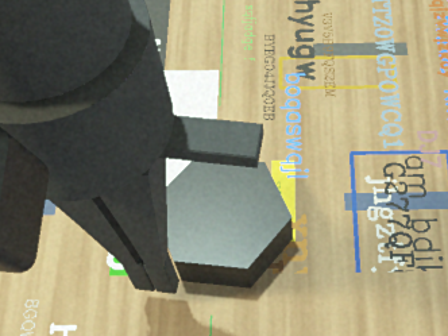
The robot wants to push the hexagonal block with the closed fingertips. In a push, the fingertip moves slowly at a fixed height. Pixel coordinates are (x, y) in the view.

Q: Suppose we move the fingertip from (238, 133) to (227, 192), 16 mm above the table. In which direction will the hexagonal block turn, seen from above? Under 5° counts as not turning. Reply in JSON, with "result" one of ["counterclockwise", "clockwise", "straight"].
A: {"result": "straight"}
